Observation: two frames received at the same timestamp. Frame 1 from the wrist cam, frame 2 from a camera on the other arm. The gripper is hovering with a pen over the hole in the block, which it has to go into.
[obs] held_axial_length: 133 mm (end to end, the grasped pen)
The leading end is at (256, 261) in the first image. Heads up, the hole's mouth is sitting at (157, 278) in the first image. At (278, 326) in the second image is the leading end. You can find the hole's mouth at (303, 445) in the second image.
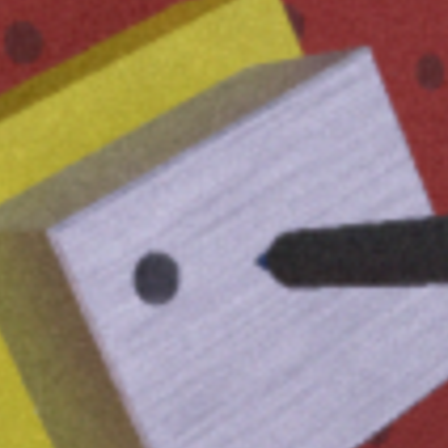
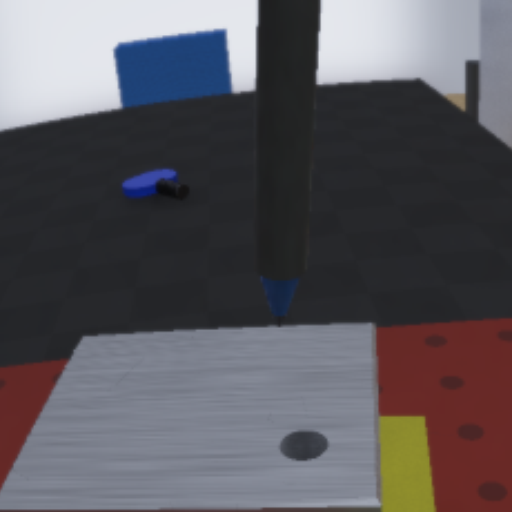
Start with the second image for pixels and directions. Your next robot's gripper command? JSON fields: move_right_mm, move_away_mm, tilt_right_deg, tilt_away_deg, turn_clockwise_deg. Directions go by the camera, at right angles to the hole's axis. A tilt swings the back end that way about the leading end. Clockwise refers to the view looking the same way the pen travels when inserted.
{"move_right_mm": 2.0, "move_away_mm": 2.2, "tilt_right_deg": -6, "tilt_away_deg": 7, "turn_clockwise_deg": 0}
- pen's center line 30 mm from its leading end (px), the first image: (376, 254)
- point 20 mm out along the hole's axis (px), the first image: (235, 283)
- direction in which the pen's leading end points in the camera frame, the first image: [-0.34, 0.07, 0.94]
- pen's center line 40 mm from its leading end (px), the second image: (287, 59)
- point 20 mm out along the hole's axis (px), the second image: (294, 341)
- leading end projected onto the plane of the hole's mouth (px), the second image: (292, 454)
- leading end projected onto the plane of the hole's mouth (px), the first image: (159, 258)
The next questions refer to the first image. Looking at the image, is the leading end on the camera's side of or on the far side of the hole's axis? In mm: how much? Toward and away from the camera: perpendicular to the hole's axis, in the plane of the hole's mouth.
far side, 0.3 mm
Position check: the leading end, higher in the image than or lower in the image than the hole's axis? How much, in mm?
higher, 3.0 mm
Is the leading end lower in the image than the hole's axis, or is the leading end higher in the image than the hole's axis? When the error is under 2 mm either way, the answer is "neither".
higher
